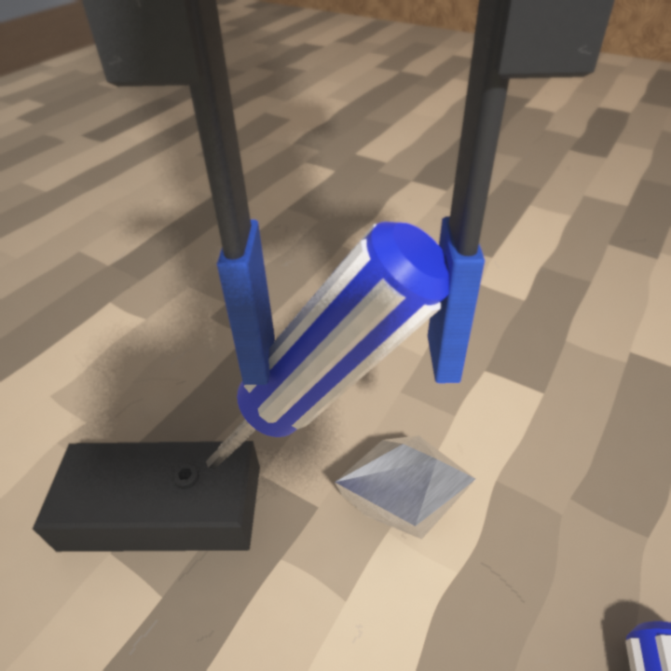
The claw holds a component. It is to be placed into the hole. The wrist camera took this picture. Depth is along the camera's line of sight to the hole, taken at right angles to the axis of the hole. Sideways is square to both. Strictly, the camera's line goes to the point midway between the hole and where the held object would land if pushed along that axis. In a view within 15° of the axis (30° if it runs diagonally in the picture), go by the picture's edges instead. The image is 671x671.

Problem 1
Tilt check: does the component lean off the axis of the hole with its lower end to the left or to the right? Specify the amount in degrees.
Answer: left, 28°
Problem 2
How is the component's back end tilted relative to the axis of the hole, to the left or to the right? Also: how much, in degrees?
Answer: right, 28°
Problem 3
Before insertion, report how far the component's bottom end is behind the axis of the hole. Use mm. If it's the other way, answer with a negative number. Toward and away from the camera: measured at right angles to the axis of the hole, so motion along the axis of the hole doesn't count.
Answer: -5.9
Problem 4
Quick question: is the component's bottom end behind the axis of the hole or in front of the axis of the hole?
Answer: in front
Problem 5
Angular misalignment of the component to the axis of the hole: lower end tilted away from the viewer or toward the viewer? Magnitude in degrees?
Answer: away, 21°
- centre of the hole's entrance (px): [185, 474]
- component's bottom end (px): [212, 463]
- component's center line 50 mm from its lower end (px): [281, 392]
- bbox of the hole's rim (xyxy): [178, 468, 191, 479]
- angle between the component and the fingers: 35°
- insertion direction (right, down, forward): [0.02, 0.70, 0.72]
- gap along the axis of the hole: 7.5 mm
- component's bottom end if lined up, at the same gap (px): [179, 462]
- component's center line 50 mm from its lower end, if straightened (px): [174, 366]
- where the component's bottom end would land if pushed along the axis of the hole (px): [216, 474]
